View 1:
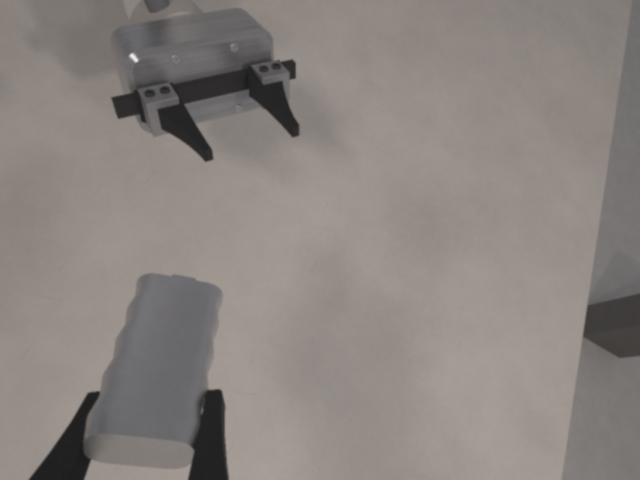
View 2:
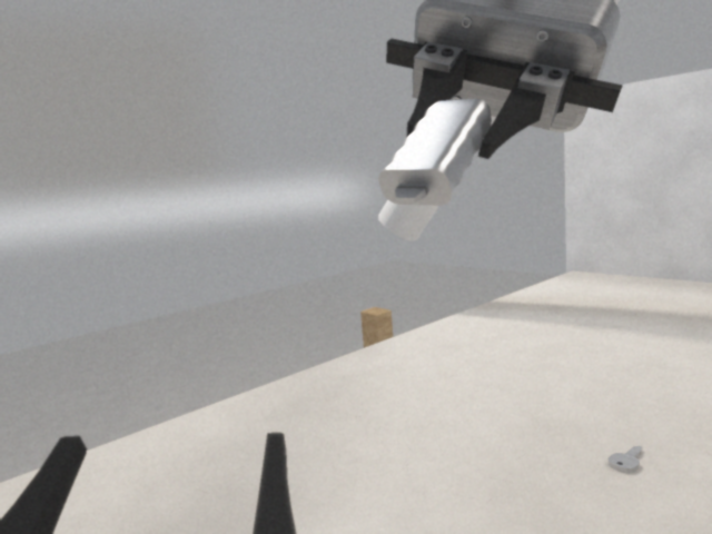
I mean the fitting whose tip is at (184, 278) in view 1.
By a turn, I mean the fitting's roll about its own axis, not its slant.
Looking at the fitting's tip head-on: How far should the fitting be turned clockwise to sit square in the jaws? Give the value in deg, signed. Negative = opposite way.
17
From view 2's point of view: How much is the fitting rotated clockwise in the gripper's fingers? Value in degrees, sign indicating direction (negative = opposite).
-17
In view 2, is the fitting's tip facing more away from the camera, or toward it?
Toward
